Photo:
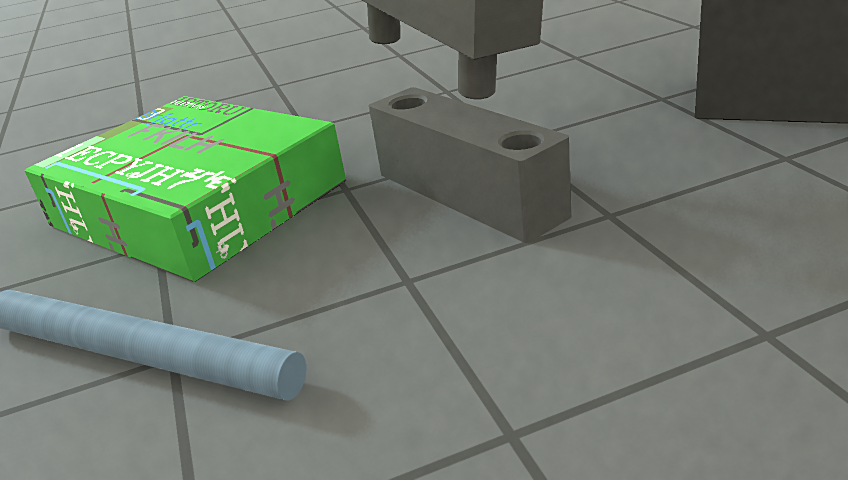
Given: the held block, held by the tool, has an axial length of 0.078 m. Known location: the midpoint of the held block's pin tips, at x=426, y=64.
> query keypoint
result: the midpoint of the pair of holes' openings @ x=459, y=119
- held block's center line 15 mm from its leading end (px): x=426, y=6
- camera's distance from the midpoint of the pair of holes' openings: 20.1 cm
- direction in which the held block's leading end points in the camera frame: [0.01, 0.83, 0.56]
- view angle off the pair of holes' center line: 68°
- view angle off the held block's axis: 69°
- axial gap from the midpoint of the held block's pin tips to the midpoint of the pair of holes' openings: 14.6 mm
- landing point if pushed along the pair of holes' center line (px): x=434, y=116
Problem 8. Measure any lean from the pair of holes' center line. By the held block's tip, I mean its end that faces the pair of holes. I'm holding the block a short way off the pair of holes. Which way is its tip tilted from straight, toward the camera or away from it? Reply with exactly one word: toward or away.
away
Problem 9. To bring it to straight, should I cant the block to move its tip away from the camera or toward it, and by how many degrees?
Tip toward the camera, 3°
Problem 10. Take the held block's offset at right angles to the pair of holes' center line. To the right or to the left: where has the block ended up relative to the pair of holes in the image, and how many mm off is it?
To the left, 6.7 mm
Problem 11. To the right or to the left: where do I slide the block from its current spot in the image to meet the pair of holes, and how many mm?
To the right, 6.7 mm
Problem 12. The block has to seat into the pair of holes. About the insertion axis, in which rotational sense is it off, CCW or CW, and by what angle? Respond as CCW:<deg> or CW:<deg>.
CW:8
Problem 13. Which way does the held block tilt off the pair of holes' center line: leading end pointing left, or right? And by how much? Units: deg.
left, 7°
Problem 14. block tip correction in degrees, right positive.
7
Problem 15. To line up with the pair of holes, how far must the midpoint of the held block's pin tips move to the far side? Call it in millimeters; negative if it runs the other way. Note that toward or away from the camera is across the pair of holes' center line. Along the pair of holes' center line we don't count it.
-4.4
